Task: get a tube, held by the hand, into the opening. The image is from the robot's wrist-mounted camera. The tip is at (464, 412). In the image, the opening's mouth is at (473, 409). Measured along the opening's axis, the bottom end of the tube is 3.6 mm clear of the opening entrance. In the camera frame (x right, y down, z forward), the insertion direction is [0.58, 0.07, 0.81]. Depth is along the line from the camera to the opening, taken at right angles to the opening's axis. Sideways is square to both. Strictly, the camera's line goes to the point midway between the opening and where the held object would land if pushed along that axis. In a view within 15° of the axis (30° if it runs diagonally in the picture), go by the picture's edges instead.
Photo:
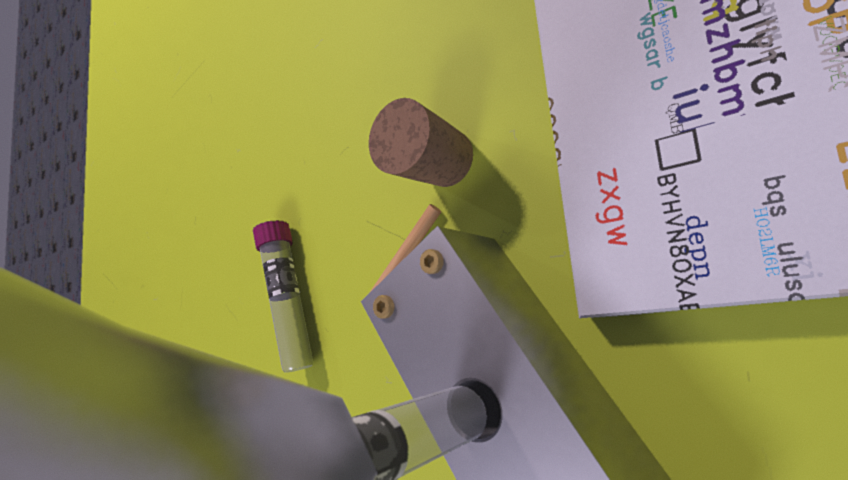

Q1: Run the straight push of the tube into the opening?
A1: Yes. It's lined up and straight, so slide it straight in.

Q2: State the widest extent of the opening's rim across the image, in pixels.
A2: 60 px

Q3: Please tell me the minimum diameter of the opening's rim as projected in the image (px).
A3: 48 px

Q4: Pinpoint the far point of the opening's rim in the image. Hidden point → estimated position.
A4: (451, 418)

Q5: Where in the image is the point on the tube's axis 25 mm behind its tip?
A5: (381, 445)

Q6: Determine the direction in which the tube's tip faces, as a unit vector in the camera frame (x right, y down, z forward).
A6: [0.58, 0.07, 0.81]

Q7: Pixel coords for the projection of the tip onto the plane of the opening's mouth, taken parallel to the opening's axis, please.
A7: (473, 408)

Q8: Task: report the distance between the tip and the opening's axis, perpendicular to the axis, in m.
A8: 0.0002 m
